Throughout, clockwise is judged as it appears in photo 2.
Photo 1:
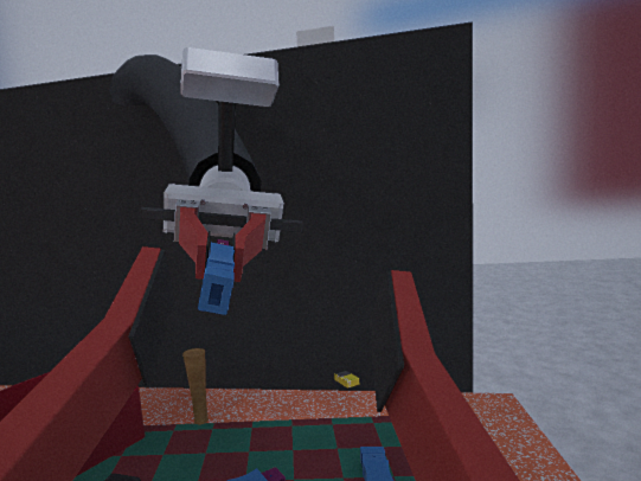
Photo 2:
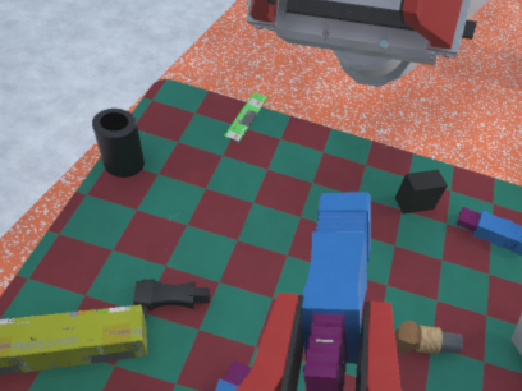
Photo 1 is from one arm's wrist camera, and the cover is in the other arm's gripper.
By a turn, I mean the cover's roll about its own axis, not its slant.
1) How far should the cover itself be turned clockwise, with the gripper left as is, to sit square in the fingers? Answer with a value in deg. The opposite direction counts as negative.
6

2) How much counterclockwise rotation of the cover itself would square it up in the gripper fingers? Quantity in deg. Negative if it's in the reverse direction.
-6
